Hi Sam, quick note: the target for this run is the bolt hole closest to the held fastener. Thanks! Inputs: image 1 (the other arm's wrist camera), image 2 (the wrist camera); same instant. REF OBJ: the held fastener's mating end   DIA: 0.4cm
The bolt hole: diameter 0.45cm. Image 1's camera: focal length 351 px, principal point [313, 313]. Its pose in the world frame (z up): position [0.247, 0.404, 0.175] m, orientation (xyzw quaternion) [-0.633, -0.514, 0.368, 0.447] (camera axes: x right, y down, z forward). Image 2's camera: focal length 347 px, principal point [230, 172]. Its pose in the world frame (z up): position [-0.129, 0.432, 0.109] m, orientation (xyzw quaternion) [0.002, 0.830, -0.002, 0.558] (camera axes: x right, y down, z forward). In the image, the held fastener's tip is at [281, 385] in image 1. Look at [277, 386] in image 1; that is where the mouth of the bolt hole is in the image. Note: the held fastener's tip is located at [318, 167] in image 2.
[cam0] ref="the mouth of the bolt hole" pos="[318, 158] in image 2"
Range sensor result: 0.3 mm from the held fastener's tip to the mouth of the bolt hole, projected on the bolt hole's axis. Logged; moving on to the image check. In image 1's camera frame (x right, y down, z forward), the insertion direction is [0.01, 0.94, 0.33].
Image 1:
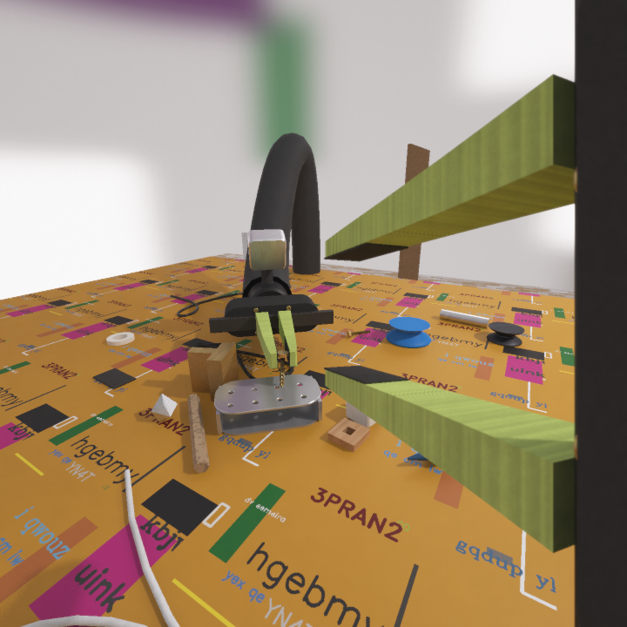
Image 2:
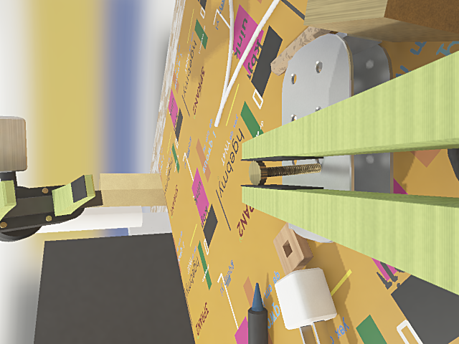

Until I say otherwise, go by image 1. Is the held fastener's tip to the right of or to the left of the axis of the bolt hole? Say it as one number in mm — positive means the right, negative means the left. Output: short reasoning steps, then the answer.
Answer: Tip at [281, 385], bolt hole at [277, 386]
Gap along the axis ≈ 0.3 mm
Pushed straight in, it lands at [281, 386]
Its miss has a component of 4.5 px to the right
Scale that way ≈ 1.2 px/mm
Offset = 4.5 / 1.2 = 3.8 mm
Answer: 3.8
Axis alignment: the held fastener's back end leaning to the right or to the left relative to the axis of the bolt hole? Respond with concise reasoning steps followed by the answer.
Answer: Tip at [281, 385]
30 mm back along its center line: [282, 352]
If it were straight, that would be at [280, 353]
The difference has a component of 2.6 px to the right
At about 1.24 px/mm, that's 2.6 / 1.24 = 2.1 mm
Its back end leans asin(2.1 / 30) = 4° that way, so its tip points to the left
Answer: right
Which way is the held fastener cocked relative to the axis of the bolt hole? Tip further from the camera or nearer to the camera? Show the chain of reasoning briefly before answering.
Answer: If it were straight, the held fastener would be seen about 59° from end-on
It's seen about 62° from end-on
Its back end leans 62 - 59 = 3° further from the camera, so its tip points nearer to the camera
Answer: nearer
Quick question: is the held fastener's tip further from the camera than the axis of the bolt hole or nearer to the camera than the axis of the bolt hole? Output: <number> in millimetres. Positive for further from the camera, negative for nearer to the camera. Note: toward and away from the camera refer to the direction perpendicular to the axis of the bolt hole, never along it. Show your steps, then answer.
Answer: Image 1: tip at [281, 385], bolt hole at [277, 386]
Image 2: tip at [318, 167], bolt hole at [318, 158]
Let g be the gap along the axis, d the offset away from image 1's camera, and s the offset to the right in image 1
s ≈ 3.7 mm
In image 1 it looks 0.5 mm out along the axis: 0.86 g + 0.51 d = 0.5
In image 2 it looks 0.0 mm out along the axis: 0.8 g - 0.59 d + 0.02 s = 0.0
Solving: g = 0.3 mm, d = 0.5 mm
Answer: 0.5
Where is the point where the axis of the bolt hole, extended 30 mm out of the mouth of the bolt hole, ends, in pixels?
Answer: [275, 354]
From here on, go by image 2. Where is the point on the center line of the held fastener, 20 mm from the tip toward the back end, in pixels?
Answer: [277, 171]
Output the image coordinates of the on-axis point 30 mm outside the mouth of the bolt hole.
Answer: [253, 157]
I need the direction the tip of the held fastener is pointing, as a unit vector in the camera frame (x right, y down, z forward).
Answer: [0.90, -0.07, 0.42]
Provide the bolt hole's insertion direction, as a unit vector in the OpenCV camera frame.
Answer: [0.93, 0.00, 0.38]
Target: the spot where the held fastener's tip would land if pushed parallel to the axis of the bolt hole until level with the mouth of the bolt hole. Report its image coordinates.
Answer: [319, 167]
